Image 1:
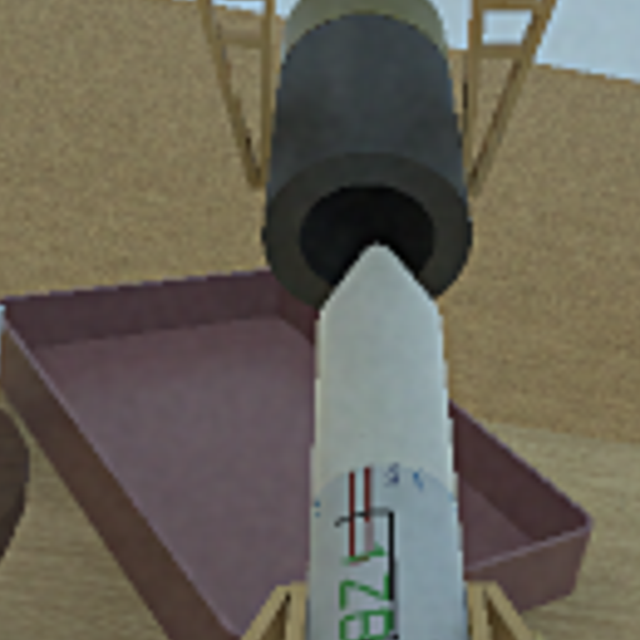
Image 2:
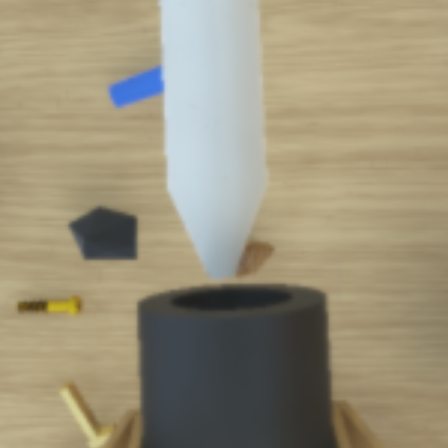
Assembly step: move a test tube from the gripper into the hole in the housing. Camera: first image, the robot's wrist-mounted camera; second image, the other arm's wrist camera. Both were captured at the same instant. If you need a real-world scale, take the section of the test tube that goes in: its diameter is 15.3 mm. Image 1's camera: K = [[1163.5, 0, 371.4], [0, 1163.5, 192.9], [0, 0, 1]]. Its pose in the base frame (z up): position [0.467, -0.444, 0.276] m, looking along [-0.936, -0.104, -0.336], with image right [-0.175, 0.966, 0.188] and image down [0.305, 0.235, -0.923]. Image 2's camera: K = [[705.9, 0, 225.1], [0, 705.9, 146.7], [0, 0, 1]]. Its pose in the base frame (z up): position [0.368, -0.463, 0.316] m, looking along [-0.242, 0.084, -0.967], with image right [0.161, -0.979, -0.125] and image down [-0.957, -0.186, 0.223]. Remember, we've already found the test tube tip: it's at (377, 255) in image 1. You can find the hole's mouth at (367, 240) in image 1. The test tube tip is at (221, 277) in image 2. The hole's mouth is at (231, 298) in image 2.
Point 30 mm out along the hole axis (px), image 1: (369, 398)
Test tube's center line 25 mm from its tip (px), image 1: (381, 391)
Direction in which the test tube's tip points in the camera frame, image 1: [-0.01, -0.59, 0.81]
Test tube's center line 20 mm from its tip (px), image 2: (215, 146)
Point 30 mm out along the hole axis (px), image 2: (222, 102)
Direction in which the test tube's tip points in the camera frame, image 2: [0.04, 1.00, -0.06]
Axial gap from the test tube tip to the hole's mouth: 3 mm
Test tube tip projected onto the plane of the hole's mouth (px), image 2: (222, 298)
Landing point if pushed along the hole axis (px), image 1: (377, 241)

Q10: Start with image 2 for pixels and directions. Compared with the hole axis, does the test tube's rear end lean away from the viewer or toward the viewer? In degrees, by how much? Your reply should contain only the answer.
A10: 1 degree away
